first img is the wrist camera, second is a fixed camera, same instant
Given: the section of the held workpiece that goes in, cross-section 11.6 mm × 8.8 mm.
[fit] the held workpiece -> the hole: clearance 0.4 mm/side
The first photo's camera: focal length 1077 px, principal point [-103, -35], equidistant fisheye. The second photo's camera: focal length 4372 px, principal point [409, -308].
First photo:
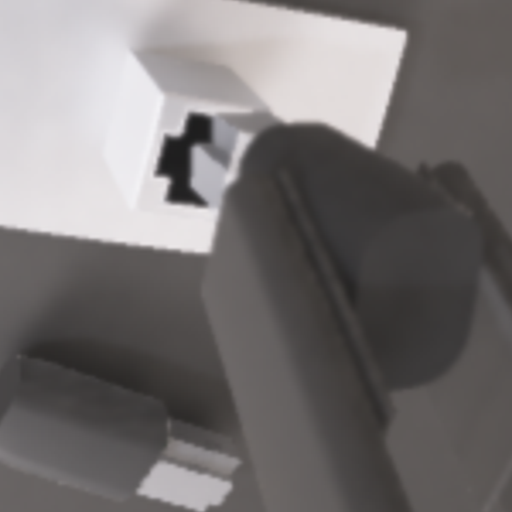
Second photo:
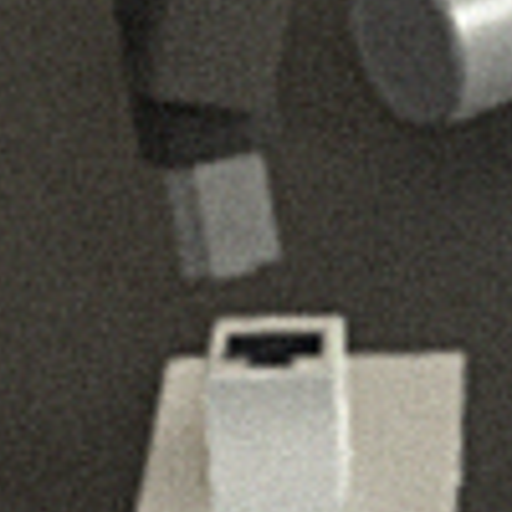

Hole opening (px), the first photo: [202, 161]
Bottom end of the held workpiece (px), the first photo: [237, 161]
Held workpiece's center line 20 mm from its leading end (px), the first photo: [310, 218]
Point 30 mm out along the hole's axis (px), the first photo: [280, 271]
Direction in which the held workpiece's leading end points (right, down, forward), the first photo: [-0.06, -0.10, 0.99]
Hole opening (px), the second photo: [273, 345]
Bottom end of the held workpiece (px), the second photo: [229, 259]
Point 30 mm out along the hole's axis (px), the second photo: [259, 118]
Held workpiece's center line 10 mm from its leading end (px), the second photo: [216, 182]
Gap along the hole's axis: 11.8 mm
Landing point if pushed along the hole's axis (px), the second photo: [235, 347]
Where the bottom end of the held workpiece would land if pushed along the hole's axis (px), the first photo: [209, 126]
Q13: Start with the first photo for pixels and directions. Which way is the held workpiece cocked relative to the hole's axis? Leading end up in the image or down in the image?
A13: Down
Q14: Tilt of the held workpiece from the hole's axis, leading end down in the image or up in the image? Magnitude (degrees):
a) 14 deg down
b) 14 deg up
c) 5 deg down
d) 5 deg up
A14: c
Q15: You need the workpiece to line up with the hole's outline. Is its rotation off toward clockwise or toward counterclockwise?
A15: It's off toward counterclockwise.
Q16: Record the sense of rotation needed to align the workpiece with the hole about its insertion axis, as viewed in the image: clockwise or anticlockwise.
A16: clockwise
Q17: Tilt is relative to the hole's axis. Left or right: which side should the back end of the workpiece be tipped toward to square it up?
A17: Left
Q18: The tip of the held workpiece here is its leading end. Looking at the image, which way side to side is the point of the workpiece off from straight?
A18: Left
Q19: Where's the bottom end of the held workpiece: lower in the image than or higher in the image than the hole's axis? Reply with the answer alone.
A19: Higher
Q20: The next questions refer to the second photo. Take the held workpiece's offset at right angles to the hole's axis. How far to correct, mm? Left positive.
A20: -4.6 mm
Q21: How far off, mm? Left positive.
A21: 4.6 mm
